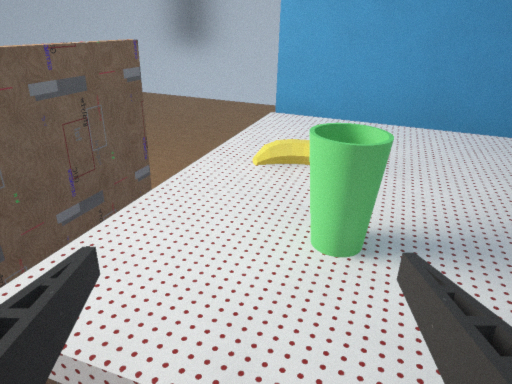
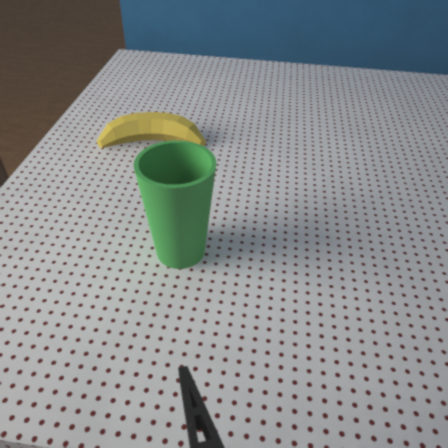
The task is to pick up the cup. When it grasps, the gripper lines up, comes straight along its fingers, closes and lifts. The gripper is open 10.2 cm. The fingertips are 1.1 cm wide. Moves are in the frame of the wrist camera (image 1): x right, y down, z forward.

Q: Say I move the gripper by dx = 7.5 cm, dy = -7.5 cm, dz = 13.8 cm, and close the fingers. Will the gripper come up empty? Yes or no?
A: Yes
